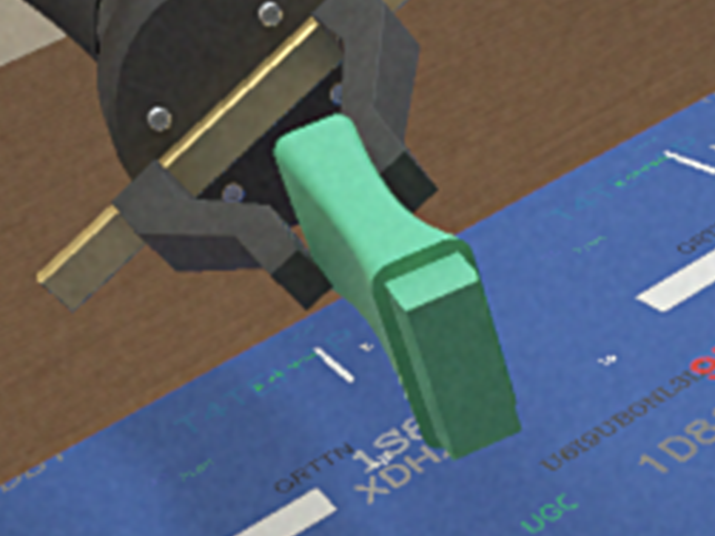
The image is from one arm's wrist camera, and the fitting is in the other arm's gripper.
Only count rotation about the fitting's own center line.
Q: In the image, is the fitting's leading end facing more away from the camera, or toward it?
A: toward
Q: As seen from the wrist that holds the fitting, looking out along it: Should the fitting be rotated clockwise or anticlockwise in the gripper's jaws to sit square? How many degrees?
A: 22 degrees clockwise
